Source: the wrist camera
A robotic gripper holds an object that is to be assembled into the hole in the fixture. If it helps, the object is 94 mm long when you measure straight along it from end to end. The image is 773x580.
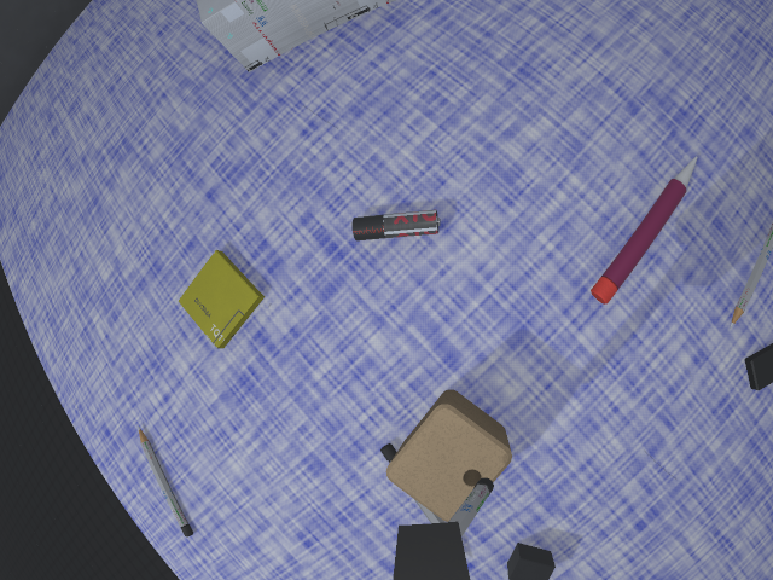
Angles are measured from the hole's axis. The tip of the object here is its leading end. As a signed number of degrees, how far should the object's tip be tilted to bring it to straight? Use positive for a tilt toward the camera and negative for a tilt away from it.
+2°
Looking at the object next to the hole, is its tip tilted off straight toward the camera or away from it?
Its tip is tilted off away from the camera.
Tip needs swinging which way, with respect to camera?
Toward the camera.
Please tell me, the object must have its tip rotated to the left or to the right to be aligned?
To the left.
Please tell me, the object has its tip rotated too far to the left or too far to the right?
Too far to the right.
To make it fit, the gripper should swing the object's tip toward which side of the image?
Left
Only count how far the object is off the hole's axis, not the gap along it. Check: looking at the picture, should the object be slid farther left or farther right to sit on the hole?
Farther left
